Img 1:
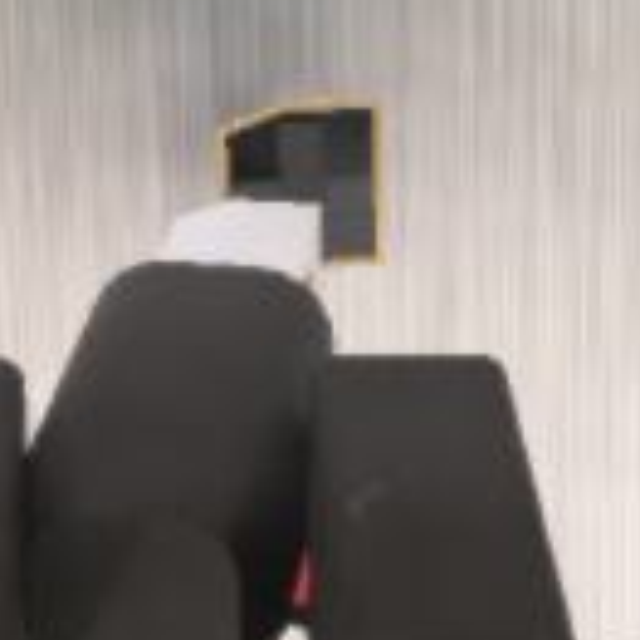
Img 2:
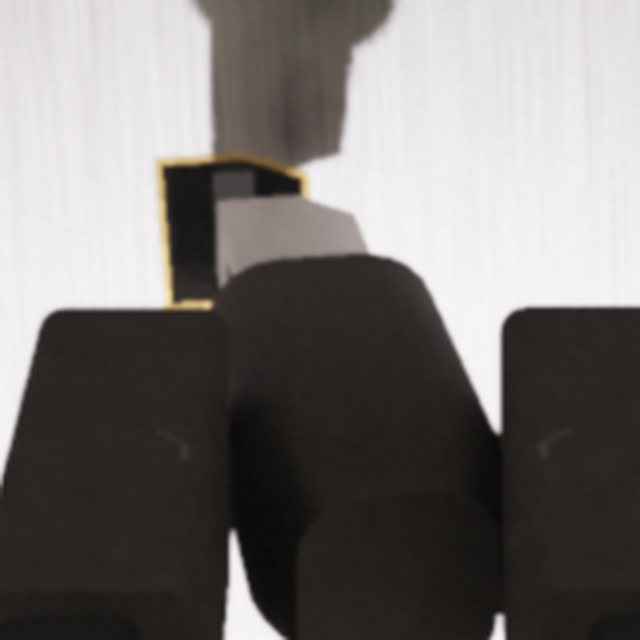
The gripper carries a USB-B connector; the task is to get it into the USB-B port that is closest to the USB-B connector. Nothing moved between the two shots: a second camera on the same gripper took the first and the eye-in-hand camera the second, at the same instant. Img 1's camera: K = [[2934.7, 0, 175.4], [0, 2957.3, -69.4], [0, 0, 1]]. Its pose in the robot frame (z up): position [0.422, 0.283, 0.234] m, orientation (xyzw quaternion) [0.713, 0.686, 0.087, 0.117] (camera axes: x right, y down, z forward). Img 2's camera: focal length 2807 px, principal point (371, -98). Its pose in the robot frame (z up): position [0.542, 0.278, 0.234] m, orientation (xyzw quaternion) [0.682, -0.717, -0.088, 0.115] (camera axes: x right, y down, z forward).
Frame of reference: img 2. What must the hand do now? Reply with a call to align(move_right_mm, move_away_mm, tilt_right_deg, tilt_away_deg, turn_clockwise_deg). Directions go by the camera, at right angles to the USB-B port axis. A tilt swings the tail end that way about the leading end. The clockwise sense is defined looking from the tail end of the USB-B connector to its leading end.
align(-2.7, 1.5, -7, 0, -2)

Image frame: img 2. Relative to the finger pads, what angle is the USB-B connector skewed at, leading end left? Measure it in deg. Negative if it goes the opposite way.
9
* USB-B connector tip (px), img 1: (247, 272)
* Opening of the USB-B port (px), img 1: (300, 185)
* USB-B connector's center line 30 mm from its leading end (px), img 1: (149, 565)
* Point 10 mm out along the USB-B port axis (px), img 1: (302, 260)
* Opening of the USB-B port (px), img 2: (235, 230)
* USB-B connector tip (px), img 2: (286, 264)
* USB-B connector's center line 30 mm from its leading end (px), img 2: (382, 541)
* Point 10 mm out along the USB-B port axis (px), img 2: (235, 305)
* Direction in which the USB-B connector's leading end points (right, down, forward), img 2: [-0.17, -0.27, 0.95]
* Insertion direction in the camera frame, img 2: [-0.04, -0.28, 0.96]
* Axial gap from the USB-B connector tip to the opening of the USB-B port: 8.2 mm
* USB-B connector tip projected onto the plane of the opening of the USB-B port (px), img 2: (284, 205)
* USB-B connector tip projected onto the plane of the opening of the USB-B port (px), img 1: (249, 211)
